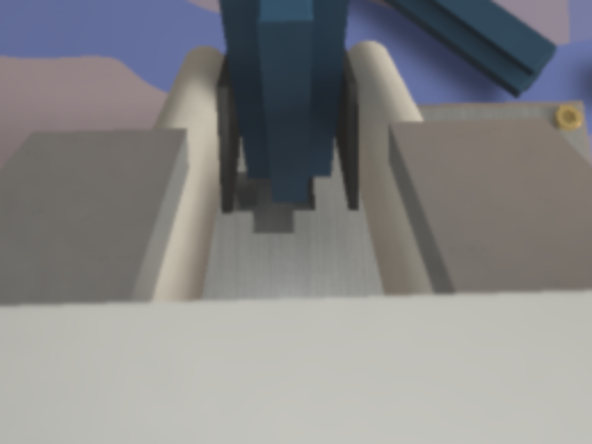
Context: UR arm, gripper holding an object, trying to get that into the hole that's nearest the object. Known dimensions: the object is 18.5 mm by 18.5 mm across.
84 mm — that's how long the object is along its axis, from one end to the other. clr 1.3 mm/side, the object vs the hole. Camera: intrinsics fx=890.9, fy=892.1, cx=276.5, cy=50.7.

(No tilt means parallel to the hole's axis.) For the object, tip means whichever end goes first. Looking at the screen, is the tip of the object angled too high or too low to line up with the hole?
Too low
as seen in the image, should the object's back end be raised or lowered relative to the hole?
it should be lowered.
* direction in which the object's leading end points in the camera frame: [0.02, 0.45, 0.89]
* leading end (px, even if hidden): x=288, y=162
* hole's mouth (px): x=272, y=191
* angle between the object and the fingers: 39°
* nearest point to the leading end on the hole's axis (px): x=270, y=162
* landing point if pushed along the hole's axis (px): x=289, y=191
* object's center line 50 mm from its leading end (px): x=286, y=65
